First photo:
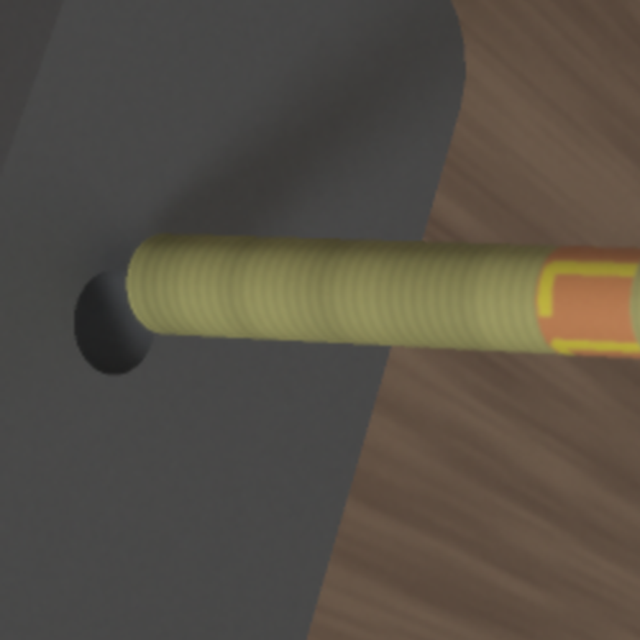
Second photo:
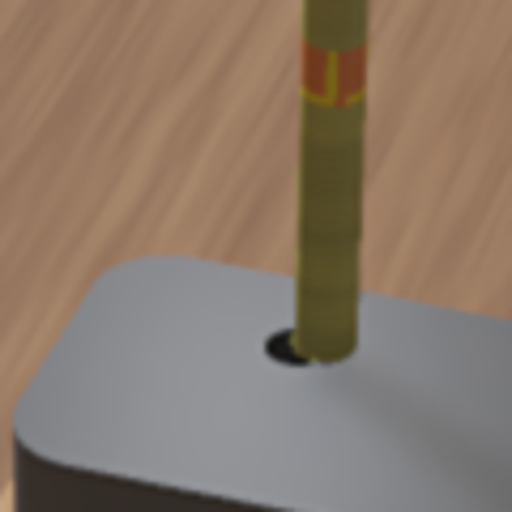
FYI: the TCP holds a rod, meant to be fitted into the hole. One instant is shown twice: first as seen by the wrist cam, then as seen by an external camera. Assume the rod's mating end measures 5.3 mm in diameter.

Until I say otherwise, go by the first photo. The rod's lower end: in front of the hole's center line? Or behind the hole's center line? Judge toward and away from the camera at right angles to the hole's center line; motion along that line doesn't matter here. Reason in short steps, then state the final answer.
The first photo: leading end at [160, 283], hole at [115, 322]
The second photo: leading end at [325, 347], hole at [297, 347]
Let g be the gap along the axis, d the offset away from the first photo's camera, and s the offset downward in the first photo
s ≈ -2.1 mm
In the first photo it looks 2.1 mm out along the axis: 0.71 g + 0.7 d + 0.01 s = 2.1
In the second photo it looks 0.0 mm out along the axis: 0.81 g - 0.58 d - 0.05 s = 0.0
Solving: g = 1.2 mm, d = 1.8 mm
Final answer: Behind
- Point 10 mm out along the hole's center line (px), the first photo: [271, 330]
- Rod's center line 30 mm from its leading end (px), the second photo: [335, 33]
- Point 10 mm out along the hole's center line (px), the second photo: [300, 245]
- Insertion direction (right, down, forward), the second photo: [-0.07, 0.85, 0.53]
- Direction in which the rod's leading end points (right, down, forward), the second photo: [-0.07, 0.85, 0.53]
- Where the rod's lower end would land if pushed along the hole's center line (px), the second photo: [325, 359]
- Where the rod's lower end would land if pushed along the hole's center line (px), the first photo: [142, 282]
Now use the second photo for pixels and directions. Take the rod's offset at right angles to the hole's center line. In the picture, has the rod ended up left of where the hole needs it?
No
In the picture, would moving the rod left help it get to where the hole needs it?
Yes
